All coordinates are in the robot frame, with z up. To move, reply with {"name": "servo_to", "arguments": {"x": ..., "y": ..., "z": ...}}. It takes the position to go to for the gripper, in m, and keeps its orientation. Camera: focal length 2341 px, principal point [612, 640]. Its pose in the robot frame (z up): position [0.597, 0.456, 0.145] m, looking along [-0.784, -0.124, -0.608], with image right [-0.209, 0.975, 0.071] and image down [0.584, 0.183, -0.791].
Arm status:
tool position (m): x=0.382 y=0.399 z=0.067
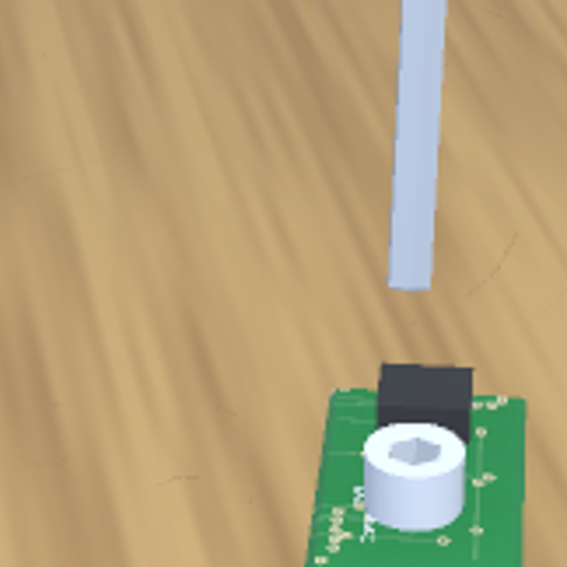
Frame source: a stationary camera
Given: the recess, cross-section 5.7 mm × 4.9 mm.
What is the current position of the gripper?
x=0.382 y=0.399 z=0.067

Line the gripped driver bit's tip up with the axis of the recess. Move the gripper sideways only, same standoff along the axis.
{"name": "servo_to", "arguments": {"x": 0.382, "y": 0.400, "z": 0.067}}
